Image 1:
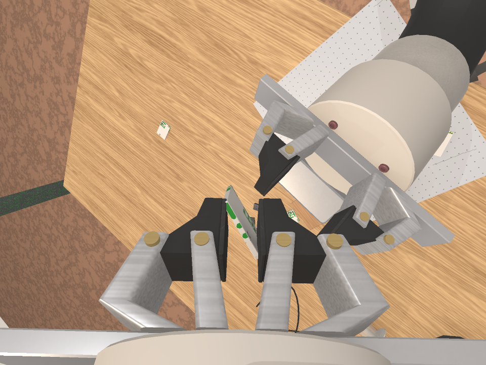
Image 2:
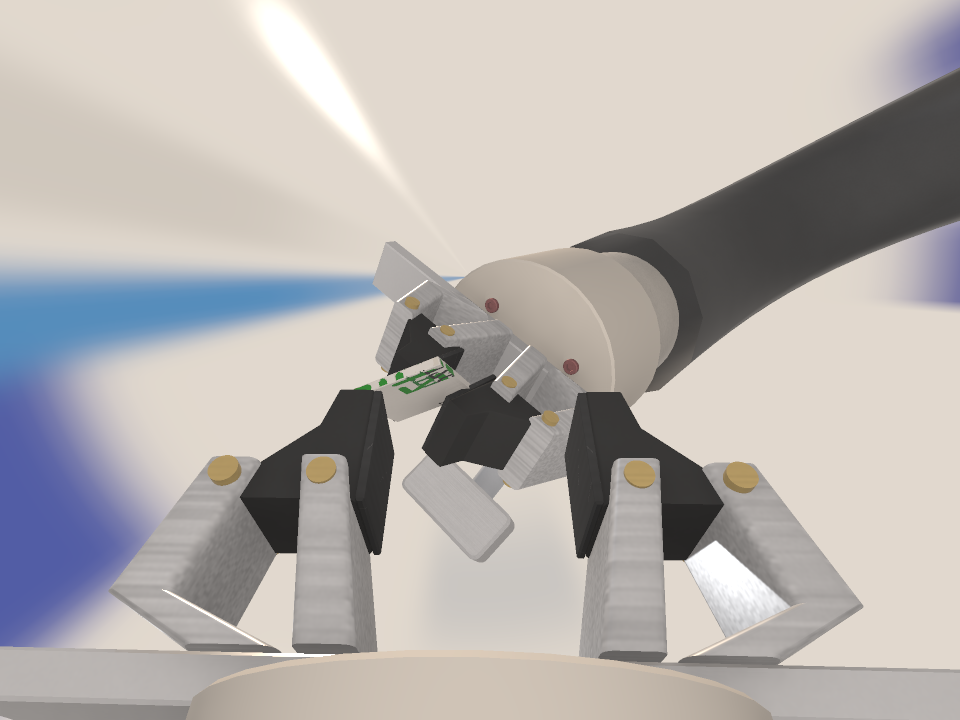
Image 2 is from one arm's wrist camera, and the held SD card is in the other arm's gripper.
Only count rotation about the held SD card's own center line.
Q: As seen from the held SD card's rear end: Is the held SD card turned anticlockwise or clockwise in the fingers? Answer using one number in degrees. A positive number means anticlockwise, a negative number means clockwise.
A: 30
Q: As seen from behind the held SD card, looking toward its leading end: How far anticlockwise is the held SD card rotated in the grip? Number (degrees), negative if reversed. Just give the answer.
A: 30
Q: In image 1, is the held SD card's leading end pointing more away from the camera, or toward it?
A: away
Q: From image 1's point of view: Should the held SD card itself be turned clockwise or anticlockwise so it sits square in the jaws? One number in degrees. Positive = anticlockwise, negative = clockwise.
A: -30
